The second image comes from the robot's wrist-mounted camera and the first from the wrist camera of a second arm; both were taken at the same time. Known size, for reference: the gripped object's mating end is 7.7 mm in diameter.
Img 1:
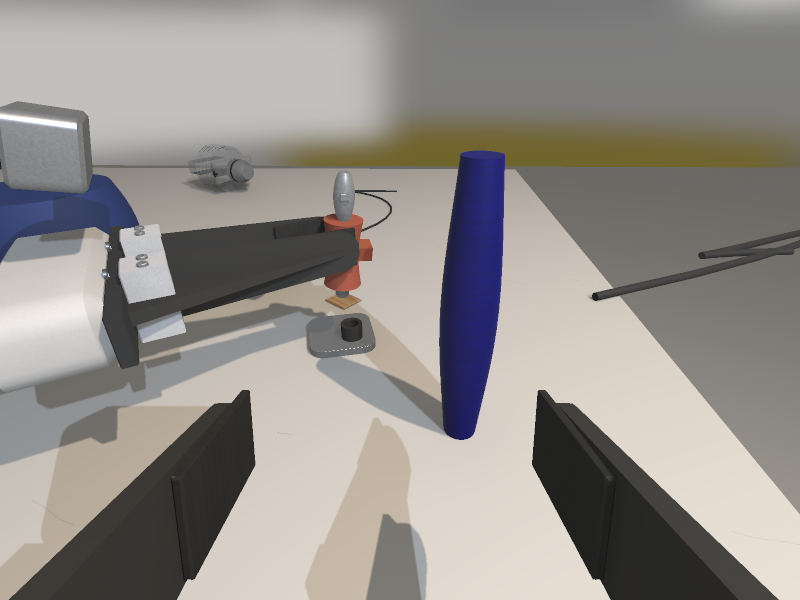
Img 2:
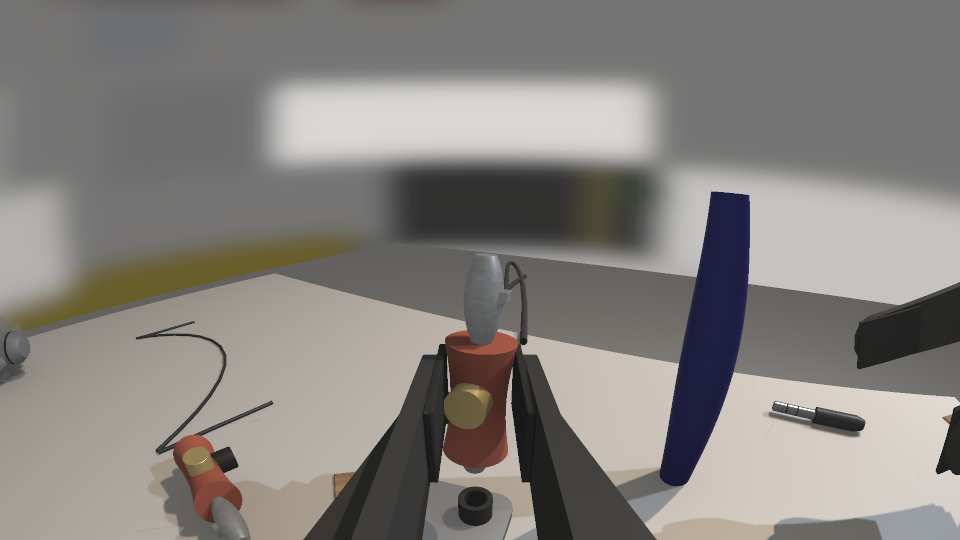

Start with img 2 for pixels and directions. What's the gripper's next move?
Swing the gripped object's tail end 3° left and 4° to the near side, pivoting on its tip. Shift the gripped object 4.3 mm to the far side. Then push it straight in.
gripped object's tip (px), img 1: (342, 295)
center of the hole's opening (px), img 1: (351, 323)
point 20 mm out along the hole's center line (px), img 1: (349, 293)
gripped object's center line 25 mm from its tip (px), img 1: (343, 255)
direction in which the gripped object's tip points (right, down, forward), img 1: [-0.07, 0.87, 0.49]
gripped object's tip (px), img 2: (474, 467)
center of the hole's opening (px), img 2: (475, 498)
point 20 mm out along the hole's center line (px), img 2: (474, 459)
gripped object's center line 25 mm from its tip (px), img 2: (478, 404)
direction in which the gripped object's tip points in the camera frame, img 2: [-0.05, 0.99, 0.15]
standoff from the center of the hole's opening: 20.2 mm
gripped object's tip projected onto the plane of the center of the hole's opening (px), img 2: (474, 506)
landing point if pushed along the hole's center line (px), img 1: (344, 324)
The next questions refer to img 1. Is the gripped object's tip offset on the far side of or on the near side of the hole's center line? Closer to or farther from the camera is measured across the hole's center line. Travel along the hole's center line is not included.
near side
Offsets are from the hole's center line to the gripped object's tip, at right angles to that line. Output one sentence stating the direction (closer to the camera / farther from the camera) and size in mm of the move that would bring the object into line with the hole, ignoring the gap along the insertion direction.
Move it 1.5 mm farther from the camera.
